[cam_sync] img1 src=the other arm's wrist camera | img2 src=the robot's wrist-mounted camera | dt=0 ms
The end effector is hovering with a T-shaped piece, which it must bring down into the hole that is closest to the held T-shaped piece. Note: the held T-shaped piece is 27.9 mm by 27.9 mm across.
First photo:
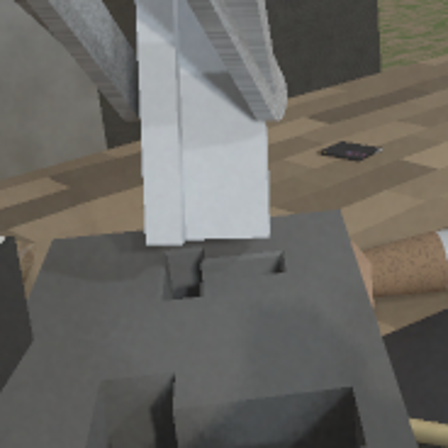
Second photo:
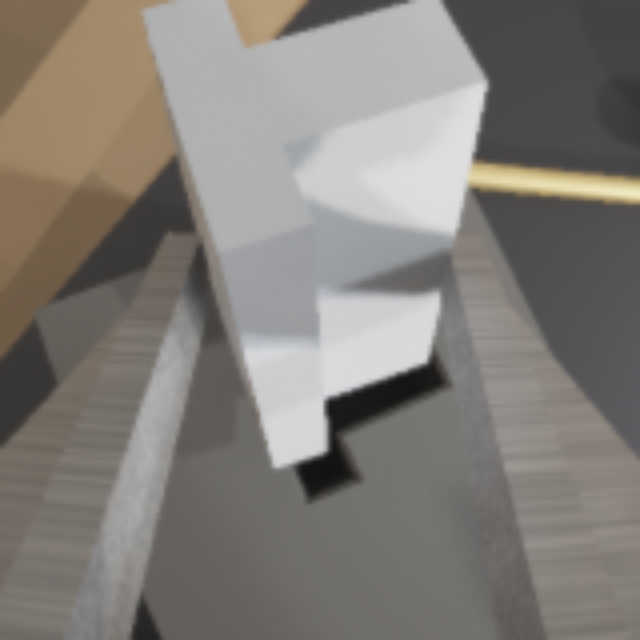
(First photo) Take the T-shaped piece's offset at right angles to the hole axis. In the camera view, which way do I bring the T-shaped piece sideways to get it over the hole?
To the right
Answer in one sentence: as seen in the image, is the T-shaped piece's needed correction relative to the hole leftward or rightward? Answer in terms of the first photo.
Its needed correction is rightward.
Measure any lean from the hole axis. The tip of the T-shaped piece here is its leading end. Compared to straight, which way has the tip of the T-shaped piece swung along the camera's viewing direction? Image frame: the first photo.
Toward the camera
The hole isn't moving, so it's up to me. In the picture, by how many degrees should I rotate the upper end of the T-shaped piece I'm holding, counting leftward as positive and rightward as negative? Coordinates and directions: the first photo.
5°
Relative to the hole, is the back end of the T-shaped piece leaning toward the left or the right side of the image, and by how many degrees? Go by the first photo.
Toward the right side, 5 degrees
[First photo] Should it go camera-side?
Yes.
